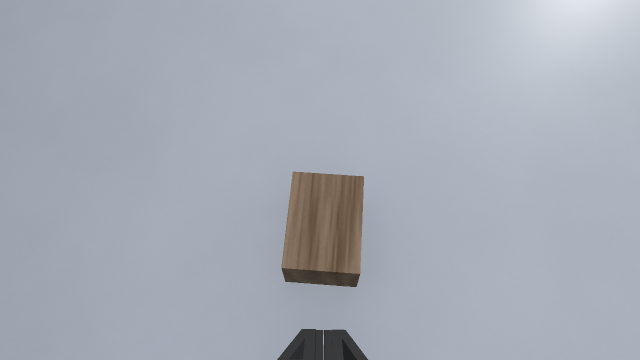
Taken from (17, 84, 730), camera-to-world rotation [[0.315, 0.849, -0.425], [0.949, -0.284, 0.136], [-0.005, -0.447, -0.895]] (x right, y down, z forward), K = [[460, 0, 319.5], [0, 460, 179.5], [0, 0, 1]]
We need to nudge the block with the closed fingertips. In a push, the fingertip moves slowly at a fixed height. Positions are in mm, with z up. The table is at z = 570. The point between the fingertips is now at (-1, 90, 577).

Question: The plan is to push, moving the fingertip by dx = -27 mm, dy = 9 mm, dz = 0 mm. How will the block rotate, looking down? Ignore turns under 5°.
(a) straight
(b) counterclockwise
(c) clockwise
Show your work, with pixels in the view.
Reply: The push goes from (323, 342) to (323, 256).
In the view, it goes mostly up.
The center of mass is at (324, 229).
The push's line passes through the center of mass.
Pushing up, through the center of mass, slides it with almost no turn.
Answer: a

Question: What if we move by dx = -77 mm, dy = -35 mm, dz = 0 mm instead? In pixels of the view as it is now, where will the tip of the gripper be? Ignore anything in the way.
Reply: (171, 170)
